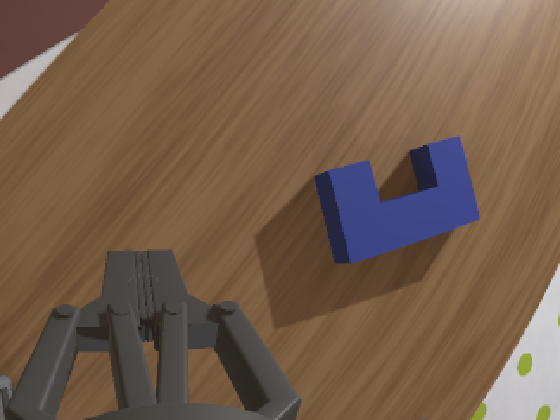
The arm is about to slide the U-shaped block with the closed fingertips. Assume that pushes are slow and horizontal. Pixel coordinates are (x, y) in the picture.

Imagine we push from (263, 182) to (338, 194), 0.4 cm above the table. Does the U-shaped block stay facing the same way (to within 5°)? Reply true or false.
true
